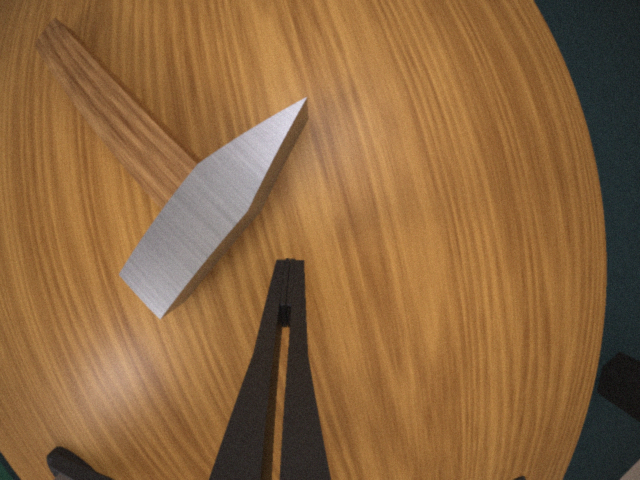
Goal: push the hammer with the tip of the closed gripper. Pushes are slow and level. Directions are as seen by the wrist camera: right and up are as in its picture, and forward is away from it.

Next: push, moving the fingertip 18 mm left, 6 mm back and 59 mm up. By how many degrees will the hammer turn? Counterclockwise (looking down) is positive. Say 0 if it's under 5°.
19
